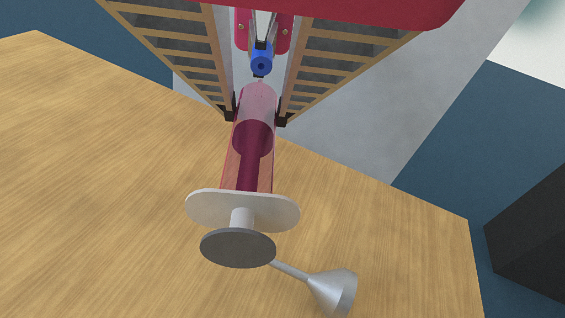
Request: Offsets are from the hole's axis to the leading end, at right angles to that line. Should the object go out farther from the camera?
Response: No
